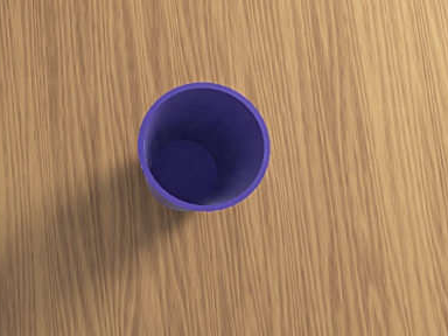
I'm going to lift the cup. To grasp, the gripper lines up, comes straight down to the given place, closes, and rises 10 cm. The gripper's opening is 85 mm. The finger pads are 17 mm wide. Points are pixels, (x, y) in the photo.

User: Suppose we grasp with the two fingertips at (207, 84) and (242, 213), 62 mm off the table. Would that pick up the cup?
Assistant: Yes
